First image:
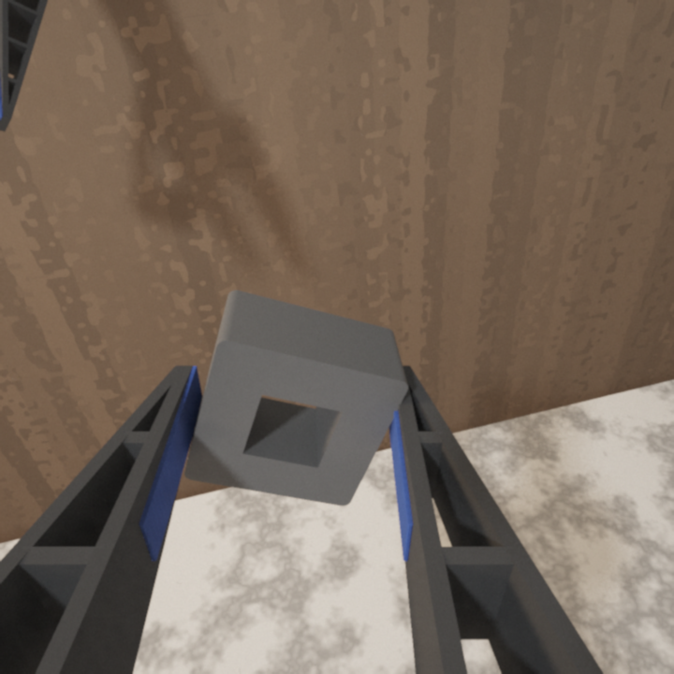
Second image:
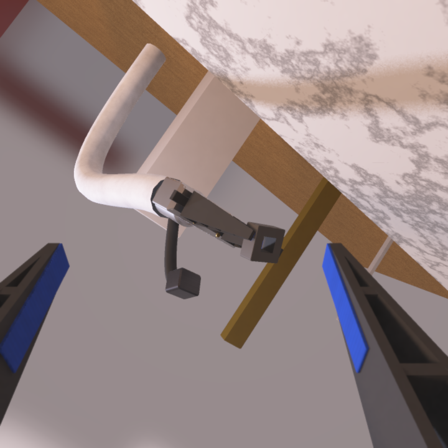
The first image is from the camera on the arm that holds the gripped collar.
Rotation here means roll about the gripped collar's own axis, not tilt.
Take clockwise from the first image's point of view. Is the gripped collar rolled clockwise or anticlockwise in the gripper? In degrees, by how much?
Clockwise, 18°

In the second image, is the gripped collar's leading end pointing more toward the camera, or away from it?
Toward

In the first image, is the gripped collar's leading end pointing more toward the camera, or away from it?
Away
